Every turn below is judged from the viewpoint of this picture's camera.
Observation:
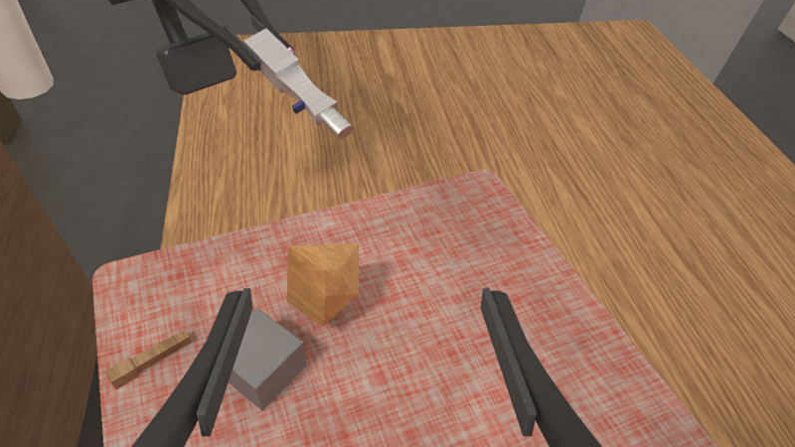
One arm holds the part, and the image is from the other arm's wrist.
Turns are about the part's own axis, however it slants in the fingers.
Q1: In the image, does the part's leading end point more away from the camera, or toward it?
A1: toward
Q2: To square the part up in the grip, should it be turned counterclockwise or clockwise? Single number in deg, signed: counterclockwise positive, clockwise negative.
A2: -12.1
